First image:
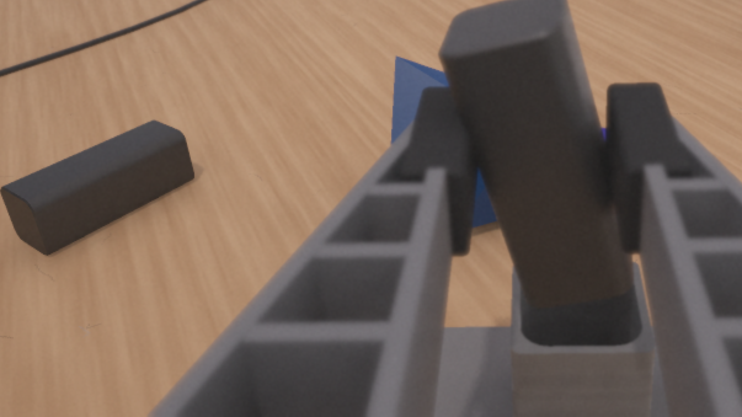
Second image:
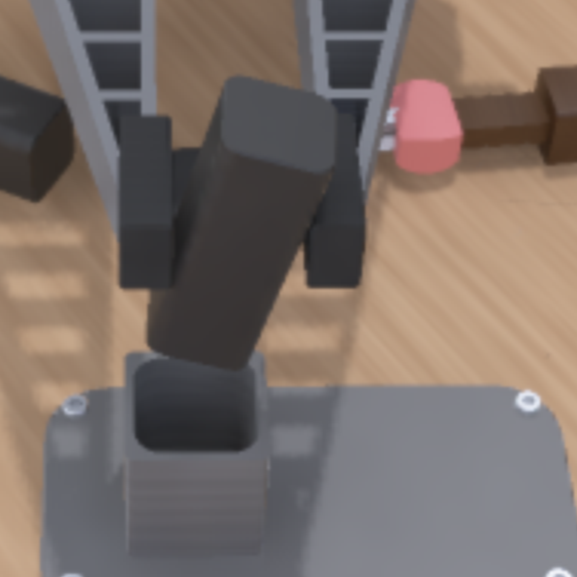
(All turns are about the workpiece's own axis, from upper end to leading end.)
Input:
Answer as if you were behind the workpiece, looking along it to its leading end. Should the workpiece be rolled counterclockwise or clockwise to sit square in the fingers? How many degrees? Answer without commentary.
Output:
Counterclockwise, 4°

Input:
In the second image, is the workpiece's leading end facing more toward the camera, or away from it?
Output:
Away

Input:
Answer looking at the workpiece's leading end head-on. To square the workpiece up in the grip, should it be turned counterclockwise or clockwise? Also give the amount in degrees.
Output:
Clockwise, 4°
